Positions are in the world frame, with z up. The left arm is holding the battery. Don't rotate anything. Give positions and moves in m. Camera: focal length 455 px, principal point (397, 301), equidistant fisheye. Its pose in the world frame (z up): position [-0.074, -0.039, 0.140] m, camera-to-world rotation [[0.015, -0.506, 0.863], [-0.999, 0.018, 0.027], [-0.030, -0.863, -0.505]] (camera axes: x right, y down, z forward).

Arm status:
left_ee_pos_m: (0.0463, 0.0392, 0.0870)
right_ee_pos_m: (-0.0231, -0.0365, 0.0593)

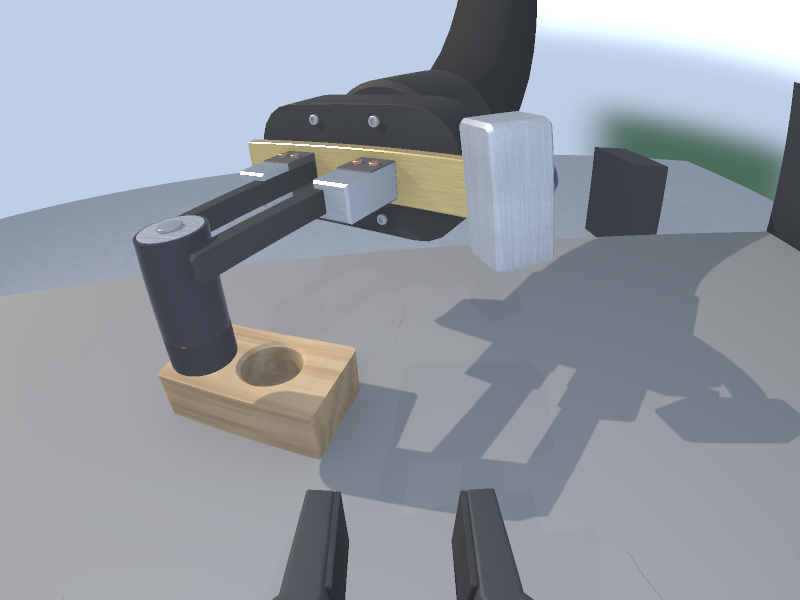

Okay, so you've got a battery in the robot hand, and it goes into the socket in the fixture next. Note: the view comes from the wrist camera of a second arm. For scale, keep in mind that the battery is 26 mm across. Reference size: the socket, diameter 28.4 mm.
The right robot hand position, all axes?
(-0.0231, -0.0365, 0.0593)
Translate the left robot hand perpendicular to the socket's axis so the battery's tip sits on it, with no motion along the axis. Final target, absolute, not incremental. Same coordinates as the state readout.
(0.0718, 0.0237, 0.0870)
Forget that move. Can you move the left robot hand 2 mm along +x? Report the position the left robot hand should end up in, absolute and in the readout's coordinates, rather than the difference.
(0.0483, 0.0392, 0.0870)
